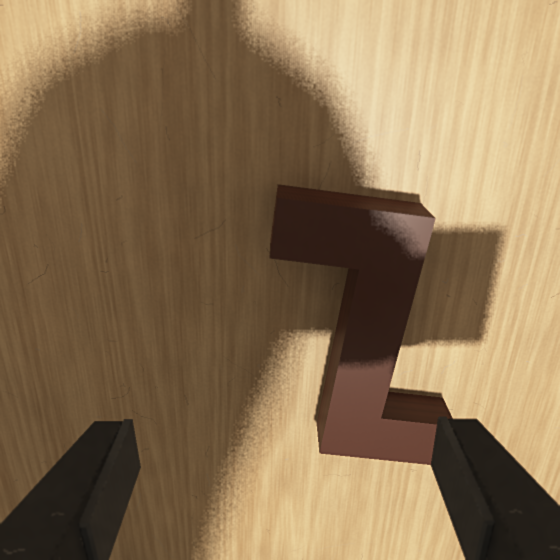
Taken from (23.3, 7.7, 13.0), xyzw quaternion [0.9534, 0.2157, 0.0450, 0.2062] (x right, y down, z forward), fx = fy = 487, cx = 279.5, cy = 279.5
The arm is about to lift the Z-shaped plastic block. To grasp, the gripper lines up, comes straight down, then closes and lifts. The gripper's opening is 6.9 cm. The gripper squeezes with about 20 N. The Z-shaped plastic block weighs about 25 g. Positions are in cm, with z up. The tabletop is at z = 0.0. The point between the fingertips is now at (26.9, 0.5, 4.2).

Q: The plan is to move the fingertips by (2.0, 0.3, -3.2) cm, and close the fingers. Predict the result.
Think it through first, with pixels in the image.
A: Open fingertips: (233, 381) and (465, 379)
Their height above the table: 1.0 cm
Way in: clear.
The fingers overlap it by 0.4 cm from their tips.
Width at the pads: 1.7 cm
Once gripped, the pads press on it head-on.
Weight: about 25 g
Center of mass: (366, 336), 1.4 cm horizontally from the middle of where it's gripped
The pads can hold that.
Answer: It's held firmly, and lifts cleanly.

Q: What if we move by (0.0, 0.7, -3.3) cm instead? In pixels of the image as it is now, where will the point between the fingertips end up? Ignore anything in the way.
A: (294, 342)

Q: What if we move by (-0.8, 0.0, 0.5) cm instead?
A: (253, 446)
